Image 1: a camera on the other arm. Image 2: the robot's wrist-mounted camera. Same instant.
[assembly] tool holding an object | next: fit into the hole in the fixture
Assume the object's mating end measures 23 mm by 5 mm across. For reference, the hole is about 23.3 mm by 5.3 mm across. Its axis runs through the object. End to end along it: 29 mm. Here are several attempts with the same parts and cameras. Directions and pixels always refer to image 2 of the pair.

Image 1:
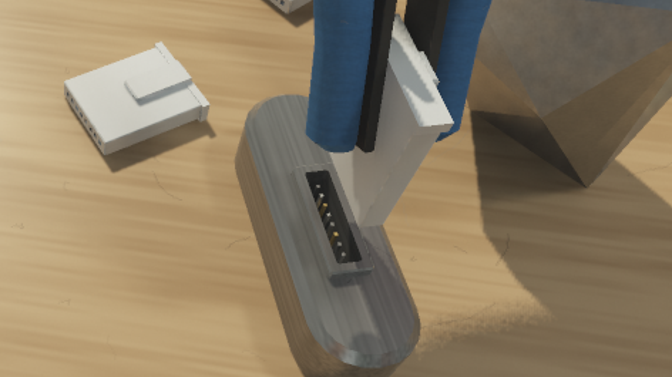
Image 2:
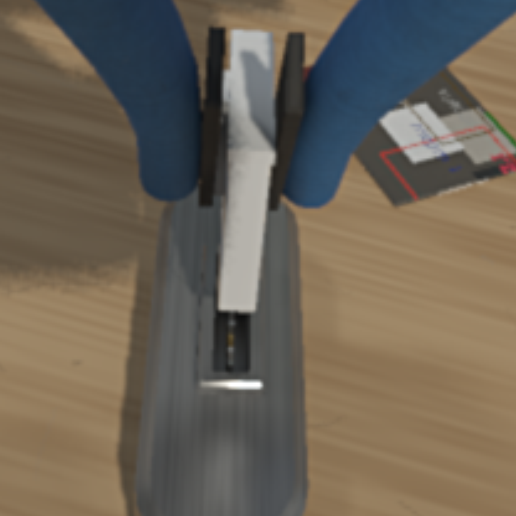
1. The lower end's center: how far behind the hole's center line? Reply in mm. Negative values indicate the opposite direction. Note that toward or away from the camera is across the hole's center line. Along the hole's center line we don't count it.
0.0
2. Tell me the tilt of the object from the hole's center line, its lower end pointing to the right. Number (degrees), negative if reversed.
0.0
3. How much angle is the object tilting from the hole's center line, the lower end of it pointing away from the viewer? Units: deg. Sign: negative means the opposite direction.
0.0
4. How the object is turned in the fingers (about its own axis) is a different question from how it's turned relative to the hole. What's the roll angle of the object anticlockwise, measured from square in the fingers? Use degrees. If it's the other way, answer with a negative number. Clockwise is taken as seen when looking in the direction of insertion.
0.0
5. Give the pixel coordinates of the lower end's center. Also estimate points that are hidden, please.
(237, 250)
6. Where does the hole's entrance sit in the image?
(232, 309)

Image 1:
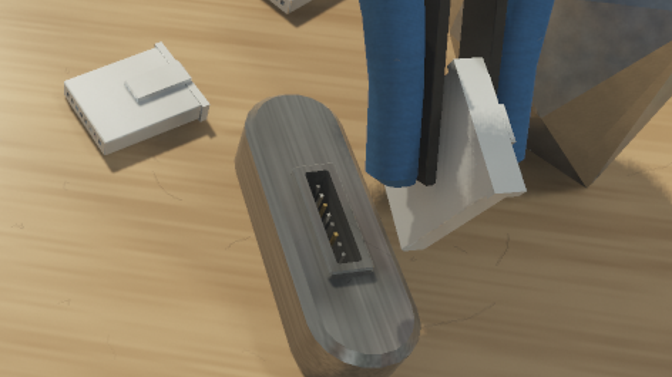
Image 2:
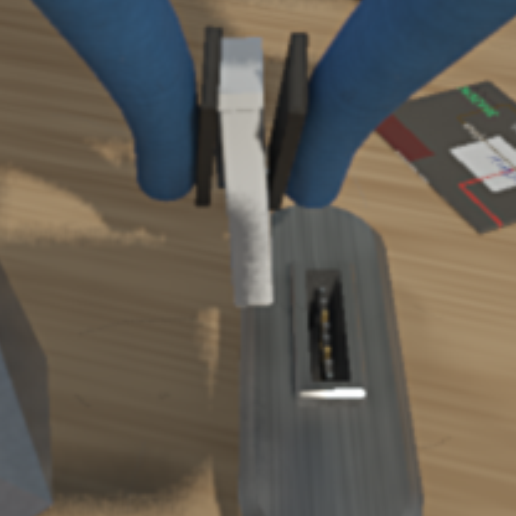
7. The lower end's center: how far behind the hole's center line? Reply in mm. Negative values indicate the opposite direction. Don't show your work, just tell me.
+2.0
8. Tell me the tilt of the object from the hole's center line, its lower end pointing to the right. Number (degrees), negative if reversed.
+4.8
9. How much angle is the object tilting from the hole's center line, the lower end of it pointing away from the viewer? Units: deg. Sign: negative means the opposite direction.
-12.6
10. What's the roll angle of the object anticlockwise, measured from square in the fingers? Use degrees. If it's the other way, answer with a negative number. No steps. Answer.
-1.4
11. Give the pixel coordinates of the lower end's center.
(253, 266)
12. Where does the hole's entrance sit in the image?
(326, 322)
